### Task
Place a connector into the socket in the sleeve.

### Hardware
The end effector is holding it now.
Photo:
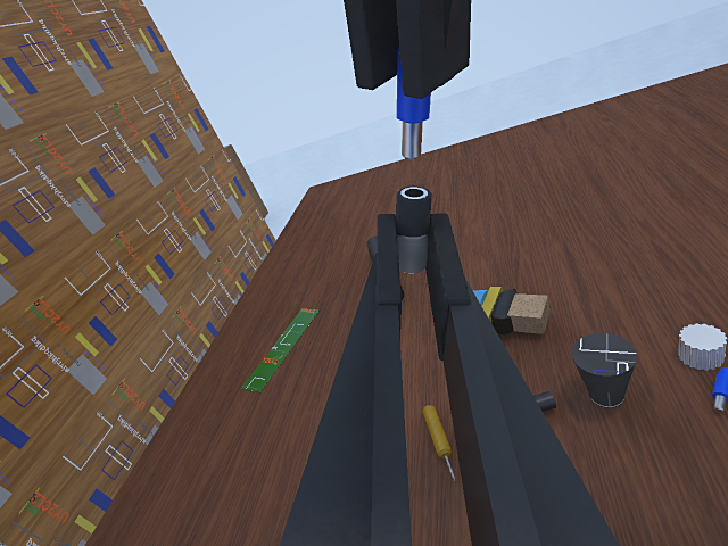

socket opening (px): [414, 193]
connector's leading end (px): [411, 157]
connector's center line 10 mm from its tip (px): [412, 120]
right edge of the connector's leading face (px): [417, 157]
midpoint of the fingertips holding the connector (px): [412, 76]
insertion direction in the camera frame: [0.03, 0.80, 0.59]
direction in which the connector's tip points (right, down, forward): [0.03, 0.80, 0.59]
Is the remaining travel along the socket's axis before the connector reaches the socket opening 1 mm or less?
no
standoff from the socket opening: 10.4 mm
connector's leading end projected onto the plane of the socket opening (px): [409, 191]
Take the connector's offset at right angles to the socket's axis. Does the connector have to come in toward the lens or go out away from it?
in
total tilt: 0°
